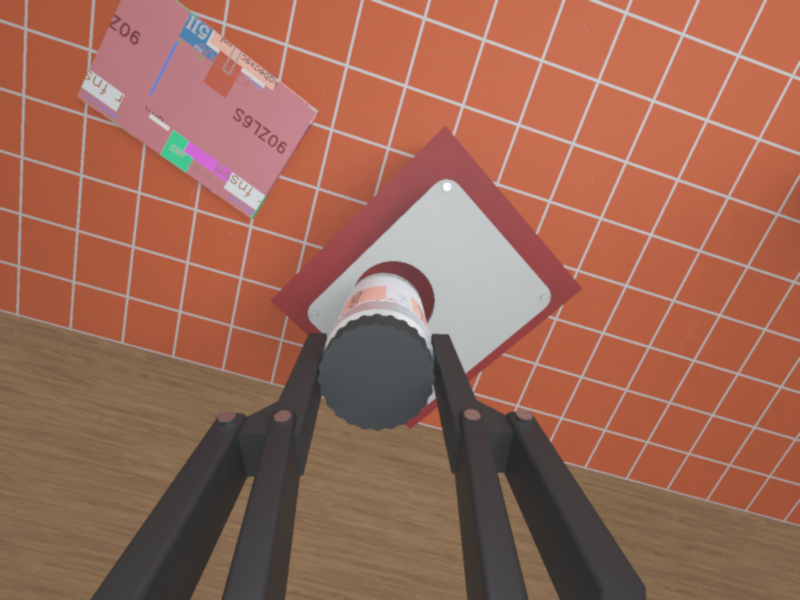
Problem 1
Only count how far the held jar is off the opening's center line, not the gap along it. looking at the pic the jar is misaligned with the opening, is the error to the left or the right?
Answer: to the left
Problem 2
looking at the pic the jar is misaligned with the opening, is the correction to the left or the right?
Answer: to the right
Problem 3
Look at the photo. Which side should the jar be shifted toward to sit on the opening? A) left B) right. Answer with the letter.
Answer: B
